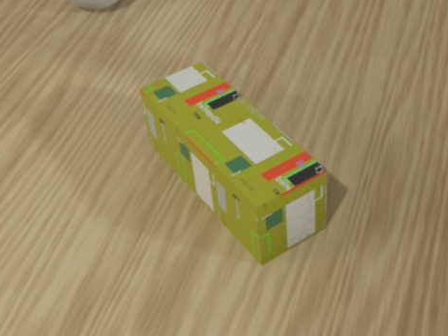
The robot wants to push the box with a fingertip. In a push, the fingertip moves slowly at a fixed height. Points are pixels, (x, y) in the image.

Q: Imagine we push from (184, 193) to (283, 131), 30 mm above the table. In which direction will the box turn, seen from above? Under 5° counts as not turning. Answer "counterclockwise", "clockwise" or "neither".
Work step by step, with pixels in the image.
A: In the image, it goes mostly right.
The center of mass is at (229, 156). Projected to the push's height, it's at (227, 134).
The push's line passes below the center of mass.
Pushing right, below the center of mass, turns it counterclockwise.
Answer: counterclockwise
